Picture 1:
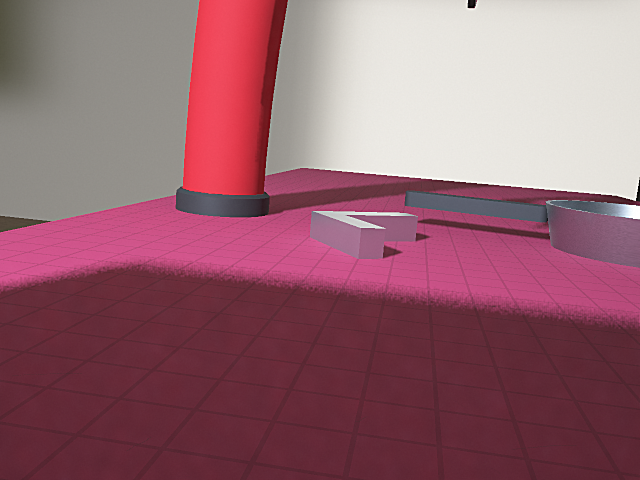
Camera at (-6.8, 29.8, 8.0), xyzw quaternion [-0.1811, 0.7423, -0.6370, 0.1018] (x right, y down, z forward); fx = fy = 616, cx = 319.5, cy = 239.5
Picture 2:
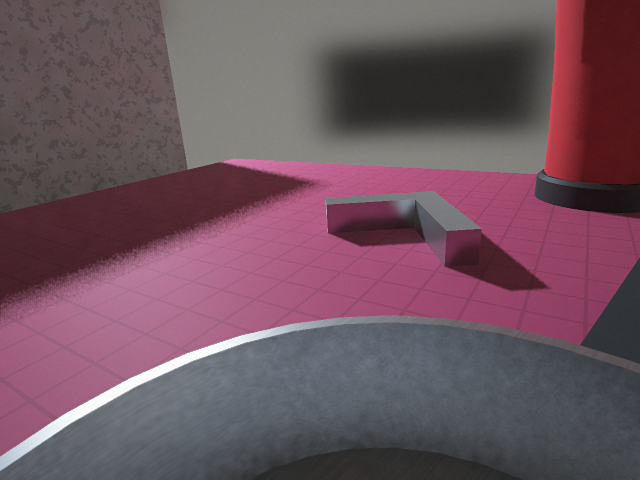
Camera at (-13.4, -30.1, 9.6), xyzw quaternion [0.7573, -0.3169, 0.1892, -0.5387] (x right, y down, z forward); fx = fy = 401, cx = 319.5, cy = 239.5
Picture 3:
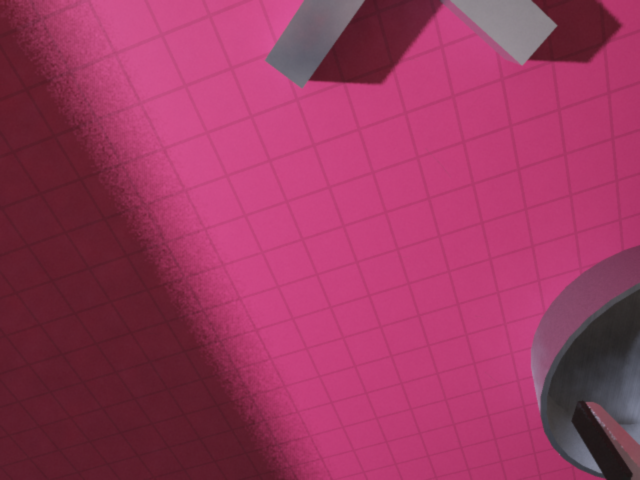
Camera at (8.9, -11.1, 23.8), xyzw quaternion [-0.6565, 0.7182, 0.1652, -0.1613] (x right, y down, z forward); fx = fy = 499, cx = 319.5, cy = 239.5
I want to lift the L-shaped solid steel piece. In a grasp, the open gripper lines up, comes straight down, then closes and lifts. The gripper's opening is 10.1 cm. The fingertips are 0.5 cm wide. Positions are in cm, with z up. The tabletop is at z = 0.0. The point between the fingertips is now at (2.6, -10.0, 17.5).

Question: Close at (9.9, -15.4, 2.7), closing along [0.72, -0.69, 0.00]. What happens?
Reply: The fingers miss it, and close on air.
